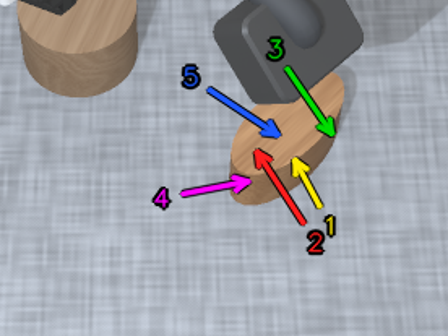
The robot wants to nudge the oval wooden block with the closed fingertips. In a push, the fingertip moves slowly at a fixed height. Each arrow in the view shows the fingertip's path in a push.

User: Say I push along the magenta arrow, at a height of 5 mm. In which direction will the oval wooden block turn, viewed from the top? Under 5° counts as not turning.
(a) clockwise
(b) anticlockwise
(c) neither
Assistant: b
